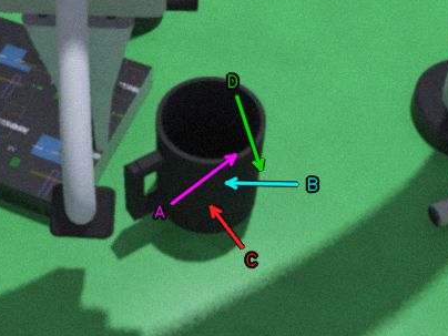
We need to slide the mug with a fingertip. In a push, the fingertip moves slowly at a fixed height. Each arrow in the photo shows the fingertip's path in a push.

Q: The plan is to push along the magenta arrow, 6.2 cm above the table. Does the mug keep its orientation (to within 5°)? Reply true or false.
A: false

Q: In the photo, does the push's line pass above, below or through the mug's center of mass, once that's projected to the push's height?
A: Below it

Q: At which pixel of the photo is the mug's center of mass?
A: (200, 165)

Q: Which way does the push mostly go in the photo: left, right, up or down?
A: right

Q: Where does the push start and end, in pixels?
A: From (172, 203) to (235, 155)
